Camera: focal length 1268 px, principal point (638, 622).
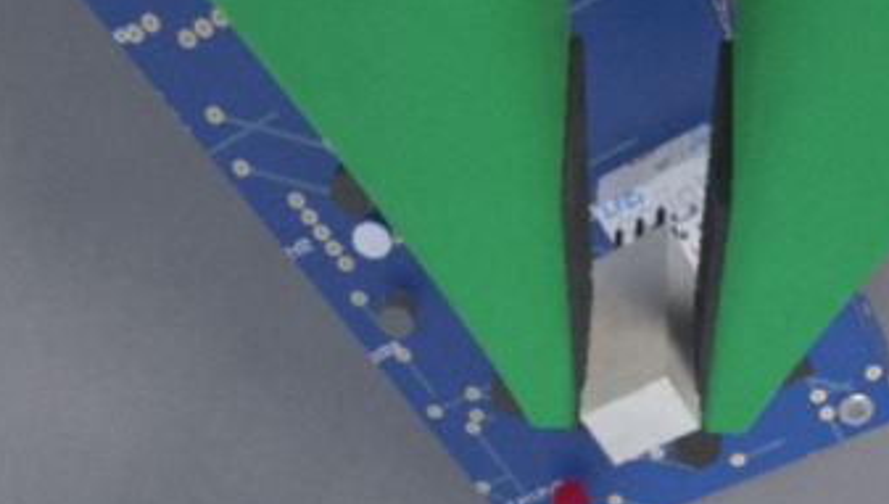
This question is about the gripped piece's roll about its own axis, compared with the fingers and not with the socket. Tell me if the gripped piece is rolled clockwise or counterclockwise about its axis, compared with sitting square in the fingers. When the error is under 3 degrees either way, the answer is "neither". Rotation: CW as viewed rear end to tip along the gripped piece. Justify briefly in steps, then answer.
Across its tip, its midline runs from (622, 243) to (669, 219)
Square in the fingers, that would run from (618, 230) to (673, 232)
So it's rolled about 32° counterclockwise
Answer: Counterclockwise

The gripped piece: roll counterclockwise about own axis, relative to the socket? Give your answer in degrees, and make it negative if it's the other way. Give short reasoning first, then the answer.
Across its tip, its midline runs from (622, 243) to (669, 219)
Matched to the socket, that would run from (622, 243) to (670, 219)
So it's rolled about 2° counterclockwise
Answer: 2

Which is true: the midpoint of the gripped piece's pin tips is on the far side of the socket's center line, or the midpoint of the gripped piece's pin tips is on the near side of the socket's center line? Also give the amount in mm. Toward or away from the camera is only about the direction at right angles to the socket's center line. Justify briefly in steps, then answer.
Tip at (646, 231), socket at (679, 227)
Gap along the axis ≈ 19.2 mm
Pushed straight in, it lands at (648, 150)
Its miss has a component of 77.0 px to the near side
Scale that way ≈ 7.9 px/mm
Offset = 77.0 / 7.9 = 9.7 mm
Answer: 9.7 mm to the near side

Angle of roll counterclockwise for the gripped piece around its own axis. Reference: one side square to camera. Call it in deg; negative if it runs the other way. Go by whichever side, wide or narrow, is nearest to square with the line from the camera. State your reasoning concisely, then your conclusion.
Across its tip, its midline runs from (622, 243) to (669, 219)
Square to the camera, that would run from (618, 230) to (673, 232)
So it's rolled about 32° counterclockwise
Answer: 32

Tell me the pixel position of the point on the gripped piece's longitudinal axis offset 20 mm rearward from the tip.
(642, 334)

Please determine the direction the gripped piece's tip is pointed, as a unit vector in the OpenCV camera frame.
[0.02, -0.71, 0.70]

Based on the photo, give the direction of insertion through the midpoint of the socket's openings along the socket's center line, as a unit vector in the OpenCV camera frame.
[0.02, -0.71, 0.70]
